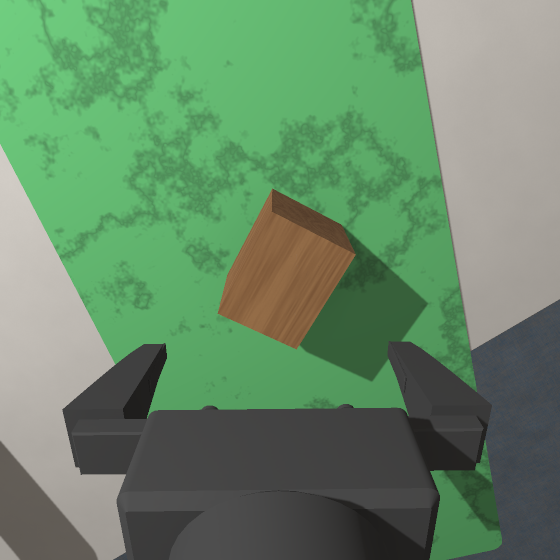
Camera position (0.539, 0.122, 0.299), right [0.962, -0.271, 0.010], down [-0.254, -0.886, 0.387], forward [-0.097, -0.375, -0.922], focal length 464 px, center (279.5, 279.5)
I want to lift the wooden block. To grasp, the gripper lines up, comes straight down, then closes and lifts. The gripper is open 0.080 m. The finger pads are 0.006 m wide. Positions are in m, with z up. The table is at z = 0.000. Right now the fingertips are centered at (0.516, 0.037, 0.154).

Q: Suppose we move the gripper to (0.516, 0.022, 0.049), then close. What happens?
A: It's held firmly, and lifts cleanly.
